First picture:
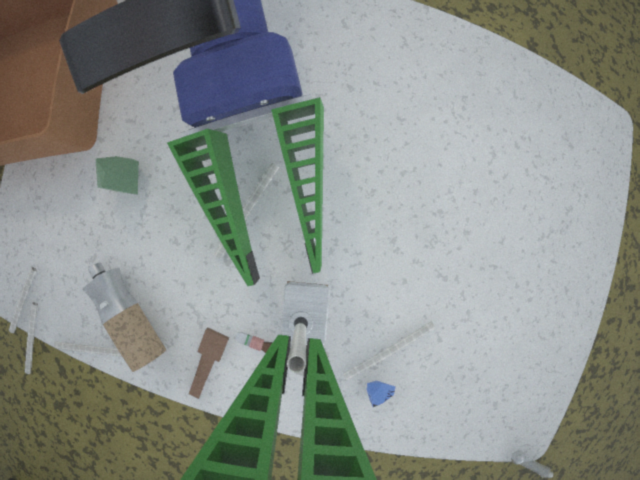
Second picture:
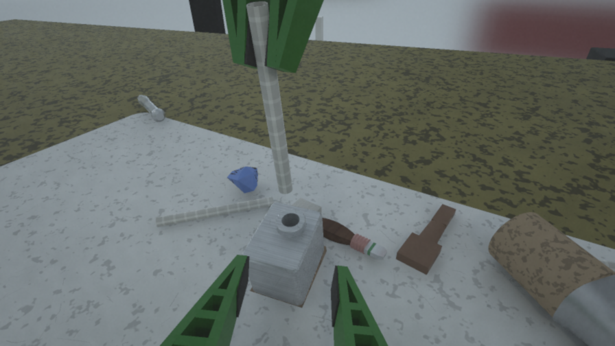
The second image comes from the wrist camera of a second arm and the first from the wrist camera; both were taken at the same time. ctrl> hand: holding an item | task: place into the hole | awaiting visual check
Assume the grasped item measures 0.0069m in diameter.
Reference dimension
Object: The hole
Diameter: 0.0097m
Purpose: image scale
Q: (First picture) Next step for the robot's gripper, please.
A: It's lined up and straight, so push it straight in.
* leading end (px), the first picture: [300, 329]
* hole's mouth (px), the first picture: [300, 323]
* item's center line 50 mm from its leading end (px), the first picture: [298, 346]
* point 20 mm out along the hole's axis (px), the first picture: [300, 328]
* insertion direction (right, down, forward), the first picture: [-0.04, 0.09, 1.00]
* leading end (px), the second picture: [285, 189]
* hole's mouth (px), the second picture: [290, 219]
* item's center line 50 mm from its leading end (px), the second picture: [271, 96]
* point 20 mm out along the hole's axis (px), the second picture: [286, 193]
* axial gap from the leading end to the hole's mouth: 22.8 mm
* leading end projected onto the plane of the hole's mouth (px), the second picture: [290, 220]
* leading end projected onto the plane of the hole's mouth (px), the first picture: [300, 323]

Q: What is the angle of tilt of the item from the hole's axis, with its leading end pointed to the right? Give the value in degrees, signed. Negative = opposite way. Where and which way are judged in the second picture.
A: 0.0

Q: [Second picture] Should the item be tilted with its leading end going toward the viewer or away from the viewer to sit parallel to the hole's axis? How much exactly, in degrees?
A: 0.0°
